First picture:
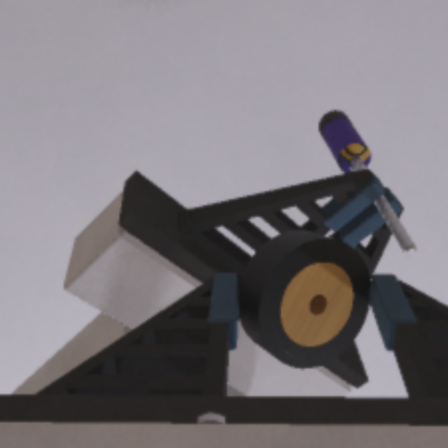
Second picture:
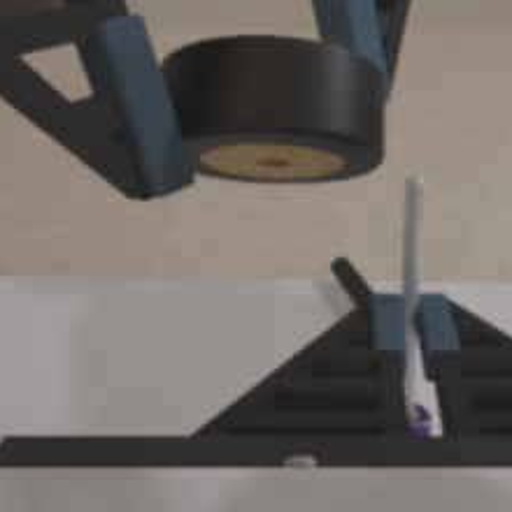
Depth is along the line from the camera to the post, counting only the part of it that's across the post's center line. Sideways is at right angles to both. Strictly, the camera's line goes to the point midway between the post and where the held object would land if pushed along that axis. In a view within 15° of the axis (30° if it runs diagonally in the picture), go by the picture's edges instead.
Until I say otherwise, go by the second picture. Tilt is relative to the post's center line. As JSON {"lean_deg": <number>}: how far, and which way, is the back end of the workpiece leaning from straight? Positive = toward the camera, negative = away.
{"lean_deg": -30}
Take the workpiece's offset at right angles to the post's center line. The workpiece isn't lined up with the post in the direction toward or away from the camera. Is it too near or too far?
Too near
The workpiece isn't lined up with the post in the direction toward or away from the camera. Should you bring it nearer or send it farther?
Farther
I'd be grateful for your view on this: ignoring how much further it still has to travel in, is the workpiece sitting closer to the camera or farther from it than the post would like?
closer
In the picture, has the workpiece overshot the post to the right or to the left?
It has overshot to the left.
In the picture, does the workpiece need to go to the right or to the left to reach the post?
It needs to go to the right.
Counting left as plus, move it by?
-21.1 mm
